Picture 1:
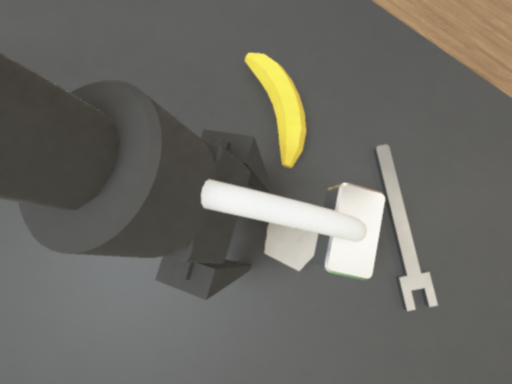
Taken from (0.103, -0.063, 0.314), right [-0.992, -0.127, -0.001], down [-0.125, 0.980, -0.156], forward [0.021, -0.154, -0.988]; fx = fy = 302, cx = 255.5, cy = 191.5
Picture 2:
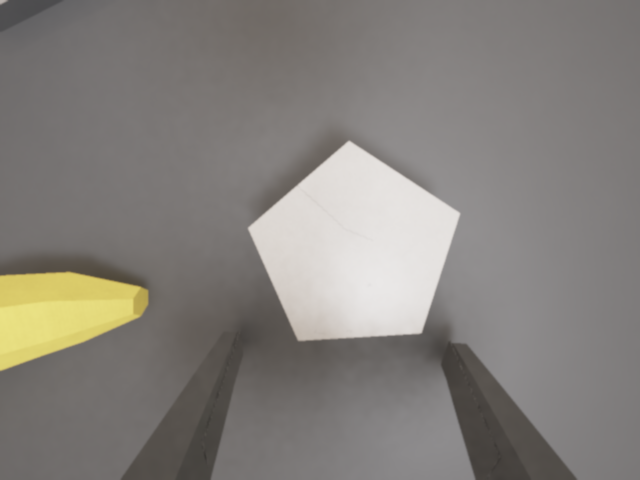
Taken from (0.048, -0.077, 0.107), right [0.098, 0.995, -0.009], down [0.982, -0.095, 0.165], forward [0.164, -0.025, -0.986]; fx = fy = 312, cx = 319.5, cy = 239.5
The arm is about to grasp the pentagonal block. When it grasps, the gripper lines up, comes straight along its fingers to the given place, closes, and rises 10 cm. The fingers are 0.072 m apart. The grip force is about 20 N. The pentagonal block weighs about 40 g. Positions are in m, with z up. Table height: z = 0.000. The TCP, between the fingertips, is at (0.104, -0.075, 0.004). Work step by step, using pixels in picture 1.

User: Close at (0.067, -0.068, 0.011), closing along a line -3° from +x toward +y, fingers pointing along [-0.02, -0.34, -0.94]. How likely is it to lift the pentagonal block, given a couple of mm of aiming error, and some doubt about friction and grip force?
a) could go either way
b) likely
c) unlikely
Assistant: Open fingertips: (256, 233) and (328, 245)
Their height above the table: 0.011 m
Way in: clear.
The fingers overlap it by 0.011 m from their tips.
Width at the pads: 0.056 m
Once gripped, the pads press on it head-on.
Weight: about 40 g
Center of mass: (292, 238)
The pads can hold that.
Answer: b
